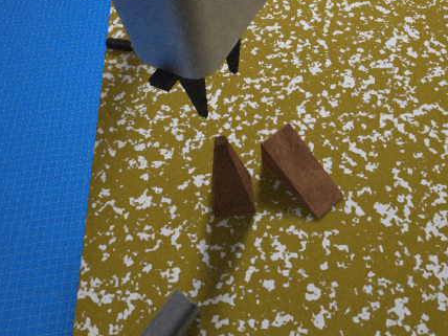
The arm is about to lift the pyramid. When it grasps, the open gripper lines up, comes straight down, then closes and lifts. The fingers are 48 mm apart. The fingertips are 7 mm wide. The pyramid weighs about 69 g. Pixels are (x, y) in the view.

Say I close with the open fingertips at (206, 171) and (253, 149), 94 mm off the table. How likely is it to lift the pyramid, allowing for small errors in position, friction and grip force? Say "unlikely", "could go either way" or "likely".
could go either way
